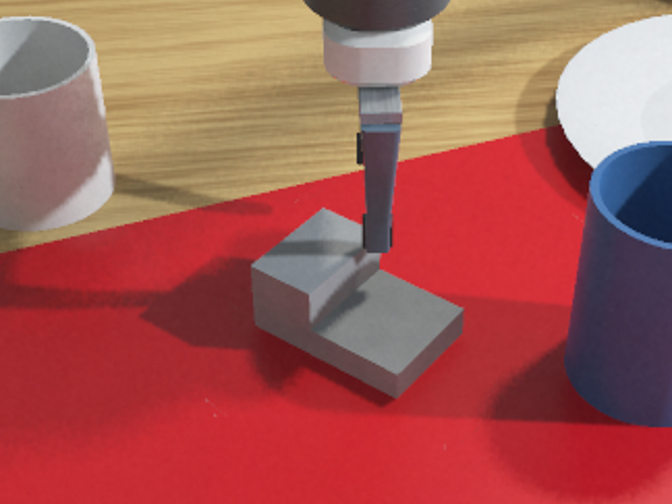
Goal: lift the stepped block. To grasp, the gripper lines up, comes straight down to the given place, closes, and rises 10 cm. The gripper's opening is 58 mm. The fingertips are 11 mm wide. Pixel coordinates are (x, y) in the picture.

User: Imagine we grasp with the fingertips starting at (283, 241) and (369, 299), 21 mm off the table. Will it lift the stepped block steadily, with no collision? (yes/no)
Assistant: yes
